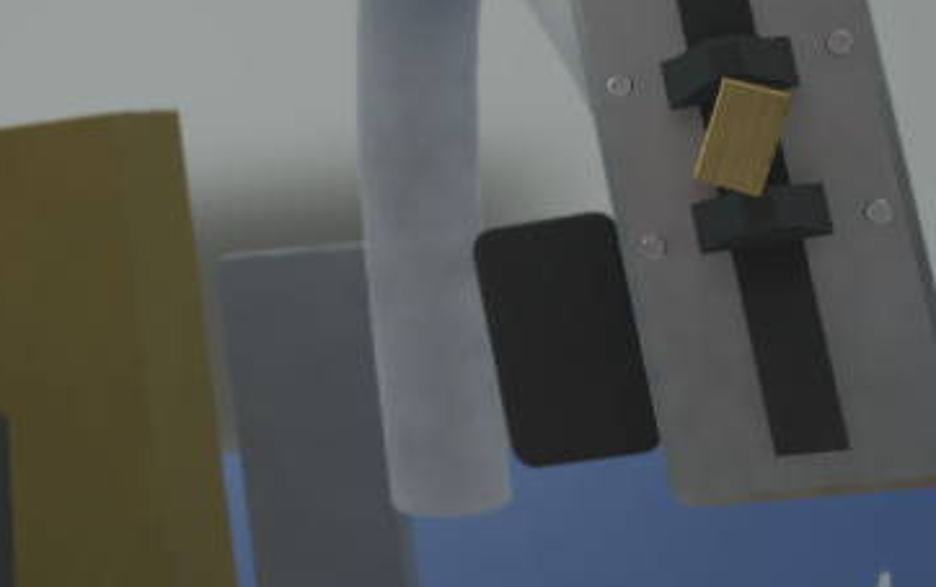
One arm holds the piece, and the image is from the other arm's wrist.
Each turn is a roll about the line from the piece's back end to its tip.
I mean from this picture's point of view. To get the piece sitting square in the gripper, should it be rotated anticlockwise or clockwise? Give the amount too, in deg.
Anticlockwise, 27°

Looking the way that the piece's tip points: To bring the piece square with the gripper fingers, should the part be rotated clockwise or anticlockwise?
Clockwise

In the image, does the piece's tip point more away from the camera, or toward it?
Toward
